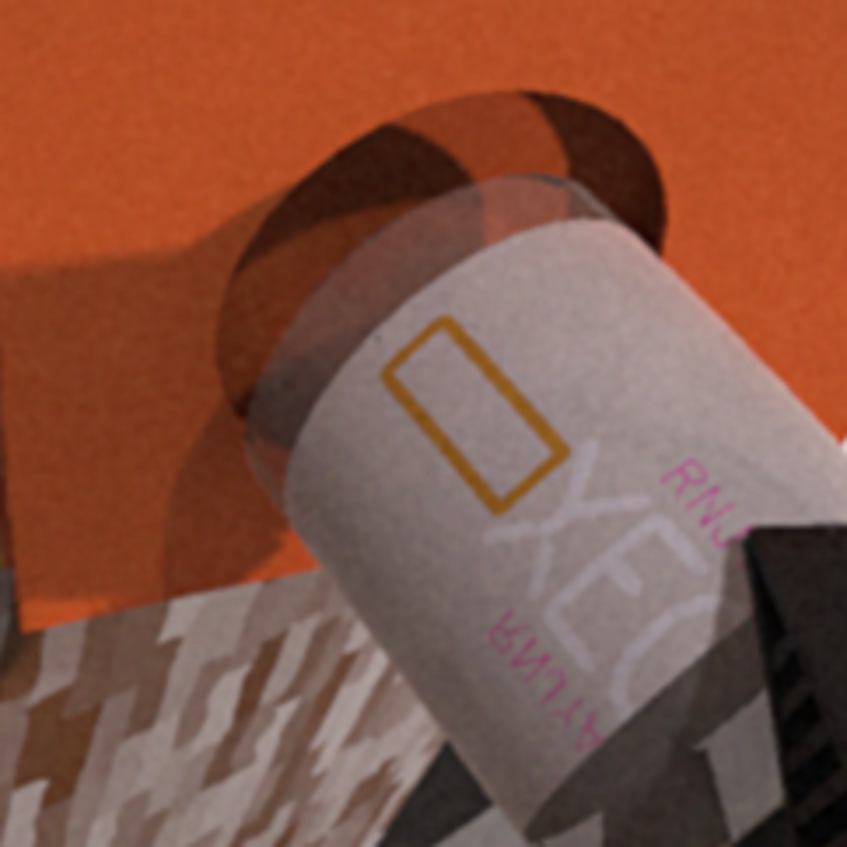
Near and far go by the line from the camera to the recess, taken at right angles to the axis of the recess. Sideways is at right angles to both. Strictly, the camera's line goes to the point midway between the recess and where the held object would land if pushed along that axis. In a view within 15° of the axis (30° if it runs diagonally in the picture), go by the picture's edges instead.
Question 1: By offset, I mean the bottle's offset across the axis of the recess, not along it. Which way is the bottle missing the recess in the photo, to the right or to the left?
It's missing it to the left.

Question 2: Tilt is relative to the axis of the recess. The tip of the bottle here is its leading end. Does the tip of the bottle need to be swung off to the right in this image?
Yes.

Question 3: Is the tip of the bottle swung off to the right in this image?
No.

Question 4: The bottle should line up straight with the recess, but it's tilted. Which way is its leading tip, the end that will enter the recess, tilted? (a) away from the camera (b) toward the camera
b

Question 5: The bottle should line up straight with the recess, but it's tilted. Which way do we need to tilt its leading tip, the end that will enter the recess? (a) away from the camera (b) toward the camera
a

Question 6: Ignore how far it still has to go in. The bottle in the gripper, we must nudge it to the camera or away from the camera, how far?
Away from the camera, 2.8 mm.
